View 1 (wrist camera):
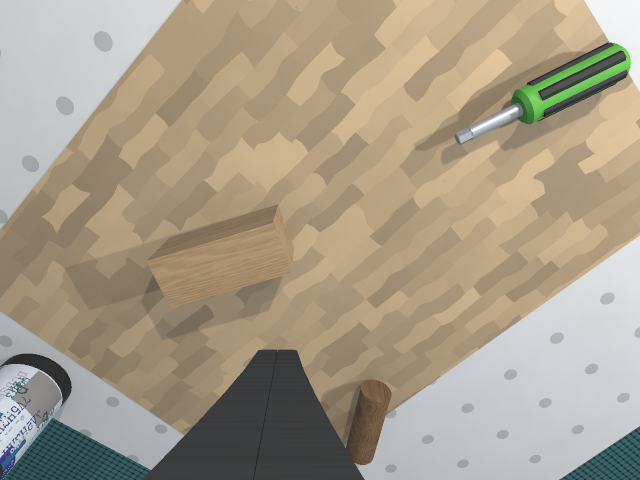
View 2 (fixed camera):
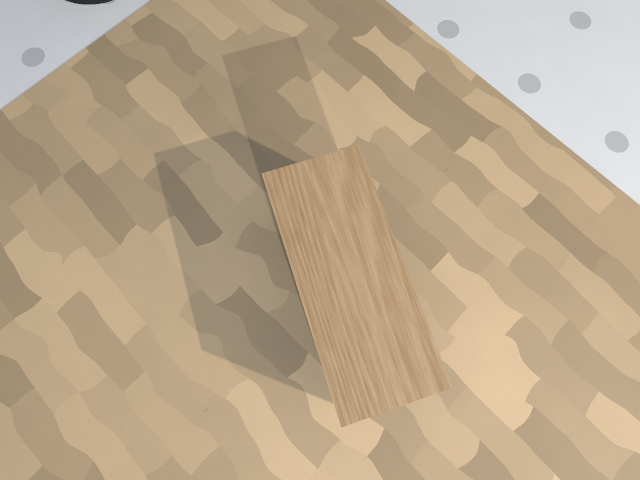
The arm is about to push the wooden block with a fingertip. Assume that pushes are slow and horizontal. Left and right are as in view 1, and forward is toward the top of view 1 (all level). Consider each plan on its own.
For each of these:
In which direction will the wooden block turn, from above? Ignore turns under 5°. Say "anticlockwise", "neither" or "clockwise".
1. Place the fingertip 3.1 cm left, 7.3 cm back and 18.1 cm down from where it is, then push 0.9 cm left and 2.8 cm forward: anticlockwise
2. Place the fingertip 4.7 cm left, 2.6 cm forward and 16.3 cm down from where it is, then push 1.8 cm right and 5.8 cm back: clockwise
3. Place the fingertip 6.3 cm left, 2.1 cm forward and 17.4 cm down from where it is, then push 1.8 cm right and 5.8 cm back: clockwise
